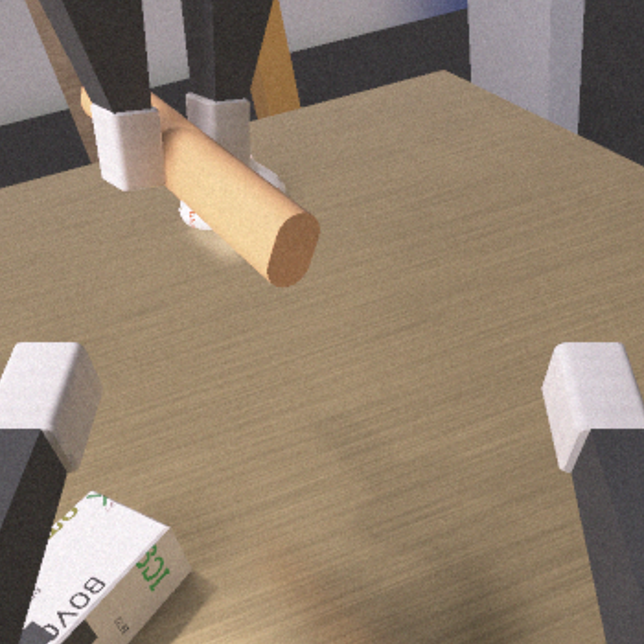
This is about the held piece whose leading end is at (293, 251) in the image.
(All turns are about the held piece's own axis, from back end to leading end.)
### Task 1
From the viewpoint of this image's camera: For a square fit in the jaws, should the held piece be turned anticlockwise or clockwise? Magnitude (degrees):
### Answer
anticlockwise, 15°
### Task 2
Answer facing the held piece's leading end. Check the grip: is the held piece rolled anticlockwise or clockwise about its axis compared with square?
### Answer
clockwise
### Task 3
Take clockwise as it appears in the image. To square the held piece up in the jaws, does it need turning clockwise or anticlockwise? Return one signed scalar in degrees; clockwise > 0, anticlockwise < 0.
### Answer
-15
